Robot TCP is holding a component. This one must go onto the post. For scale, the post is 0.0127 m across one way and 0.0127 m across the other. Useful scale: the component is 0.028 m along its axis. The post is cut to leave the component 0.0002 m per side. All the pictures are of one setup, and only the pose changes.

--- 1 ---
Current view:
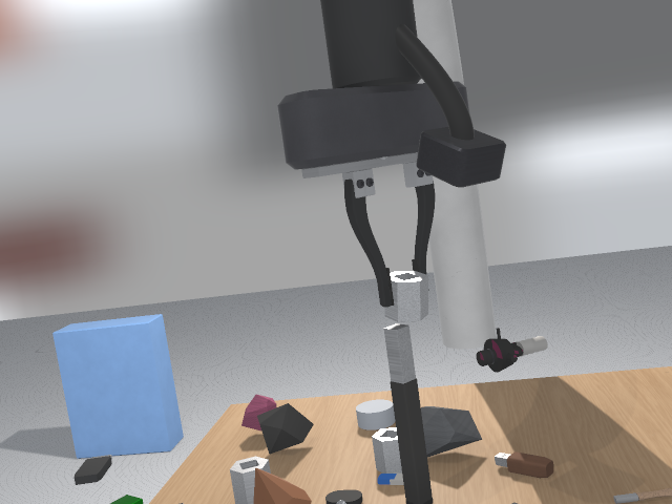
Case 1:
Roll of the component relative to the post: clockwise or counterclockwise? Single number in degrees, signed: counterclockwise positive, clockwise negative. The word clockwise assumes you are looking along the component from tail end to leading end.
-9.6
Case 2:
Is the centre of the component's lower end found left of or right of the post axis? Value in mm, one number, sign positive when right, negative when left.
7.9
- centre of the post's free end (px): (396, 326)
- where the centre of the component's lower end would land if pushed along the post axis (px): (407, 323)
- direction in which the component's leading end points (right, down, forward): [0.04, 0.97, 0.25]

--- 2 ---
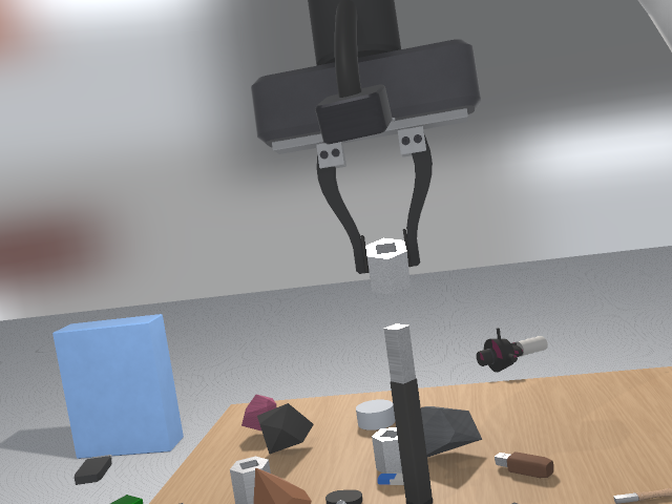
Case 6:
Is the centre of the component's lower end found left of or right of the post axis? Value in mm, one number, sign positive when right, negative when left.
-0.4
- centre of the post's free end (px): (396, 326)
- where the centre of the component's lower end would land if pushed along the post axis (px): (395, 325)
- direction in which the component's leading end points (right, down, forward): [0.13, 0.87, 0.47]

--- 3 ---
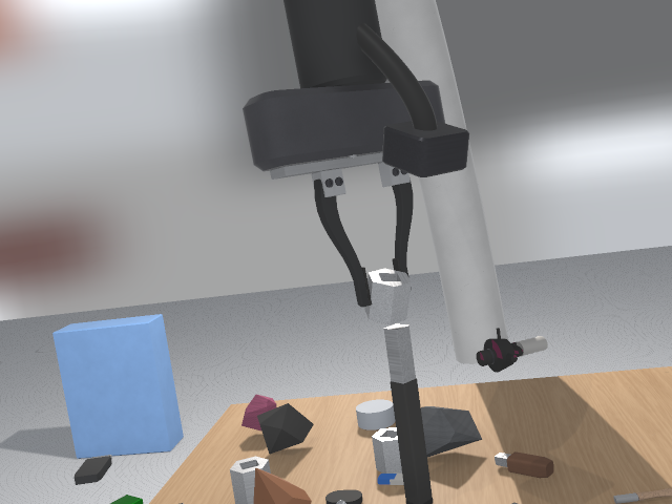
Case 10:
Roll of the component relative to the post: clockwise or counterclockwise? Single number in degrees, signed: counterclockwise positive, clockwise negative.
-33.4
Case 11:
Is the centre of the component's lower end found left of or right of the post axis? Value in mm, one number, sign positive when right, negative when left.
-6.2
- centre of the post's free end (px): (396, 326)
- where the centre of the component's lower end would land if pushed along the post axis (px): (387, 327)
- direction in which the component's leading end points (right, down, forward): [-0.07, 0.93, 0.37]

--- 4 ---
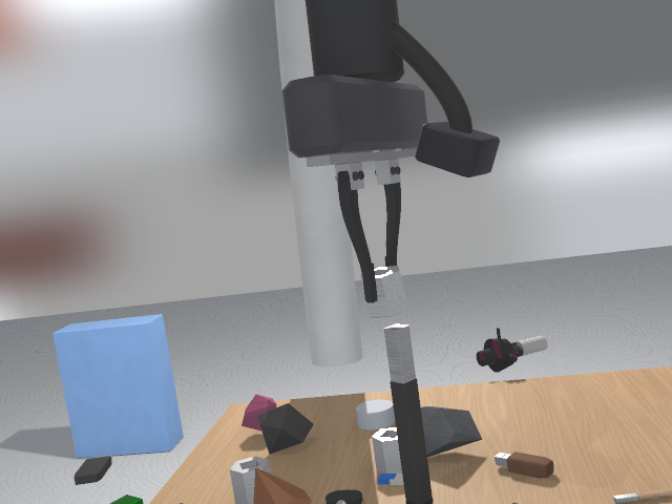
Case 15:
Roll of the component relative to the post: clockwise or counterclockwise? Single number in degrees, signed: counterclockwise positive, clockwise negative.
18.3
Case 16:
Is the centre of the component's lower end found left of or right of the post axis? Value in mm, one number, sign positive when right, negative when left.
-3.5
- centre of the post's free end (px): (396, 326)
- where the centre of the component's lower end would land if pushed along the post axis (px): (391, 326)
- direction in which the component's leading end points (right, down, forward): [0.24, 0.95, 0.19]

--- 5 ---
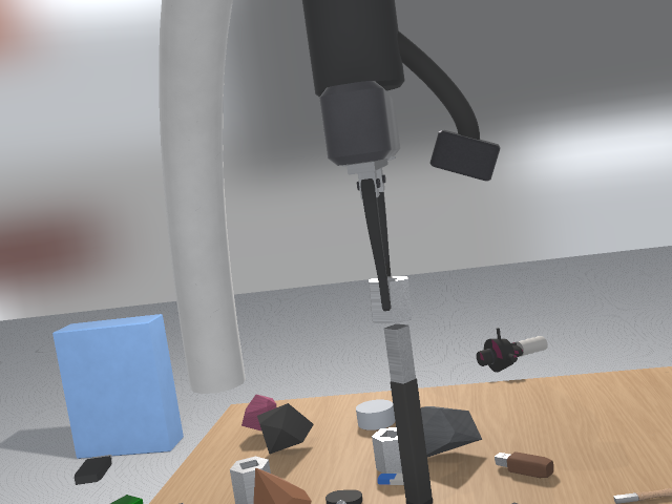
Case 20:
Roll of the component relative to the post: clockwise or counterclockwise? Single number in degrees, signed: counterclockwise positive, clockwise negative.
18.1
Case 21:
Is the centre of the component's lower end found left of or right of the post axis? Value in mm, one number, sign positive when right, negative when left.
-2.6
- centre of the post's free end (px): (396, 326)
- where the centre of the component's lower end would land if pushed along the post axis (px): (392, 326)
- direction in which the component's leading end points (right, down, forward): [0.09, 0.99, 0.08]

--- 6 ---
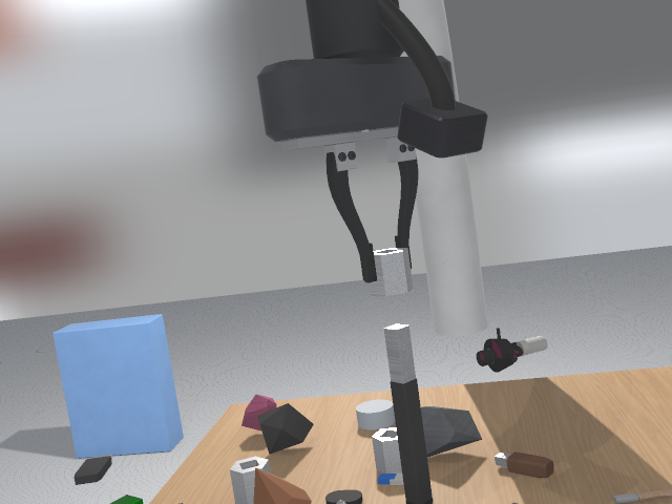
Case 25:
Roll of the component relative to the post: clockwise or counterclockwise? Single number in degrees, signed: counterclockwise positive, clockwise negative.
0.0
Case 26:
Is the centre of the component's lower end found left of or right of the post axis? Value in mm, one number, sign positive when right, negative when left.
0.0
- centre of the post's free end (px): (396, 326)
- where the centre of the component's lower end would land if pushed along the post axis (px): (396, 326)
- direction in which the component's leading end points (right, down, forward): [0.14, 0.98, 0.12]

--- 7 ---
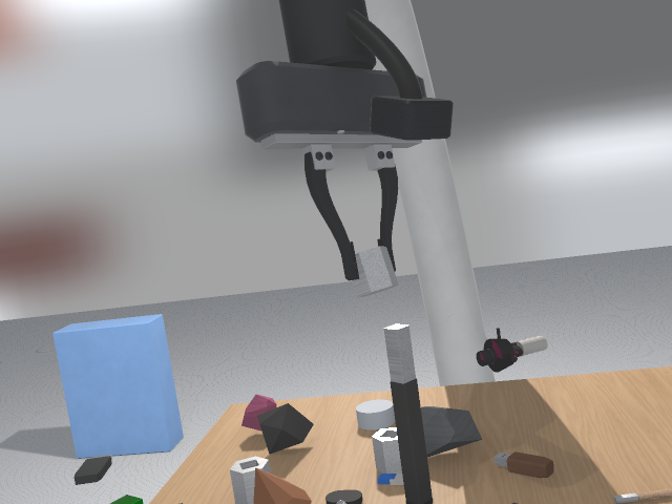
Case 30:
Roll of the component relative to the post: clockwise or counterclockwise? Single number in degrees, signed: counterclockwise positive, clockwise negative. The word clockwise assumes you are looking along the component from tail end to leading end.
0.0
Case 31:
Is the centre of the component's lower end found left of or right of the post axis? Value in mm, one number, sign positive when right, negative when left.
-8.9
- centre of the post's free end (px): (396, 326)
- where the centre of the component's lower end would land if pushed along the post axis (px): (383, 327)
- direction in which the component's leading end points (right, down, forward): [0.30, 0.95, -0.12]

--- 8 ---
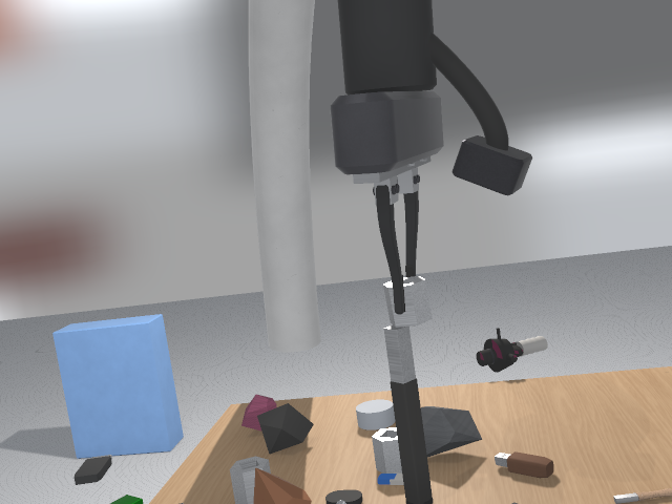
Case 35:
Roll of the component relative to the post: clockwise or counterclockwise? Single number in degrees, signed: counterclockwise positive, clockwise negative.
28.6
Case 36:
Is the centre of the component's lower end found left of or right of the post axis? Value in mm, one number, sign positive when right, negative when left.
10.4
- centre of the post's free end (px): (396, 326)
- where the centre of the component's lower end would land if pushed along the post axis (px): (411, 322)
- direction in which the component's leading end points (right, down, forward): [0.19, 0.97, 0.15]
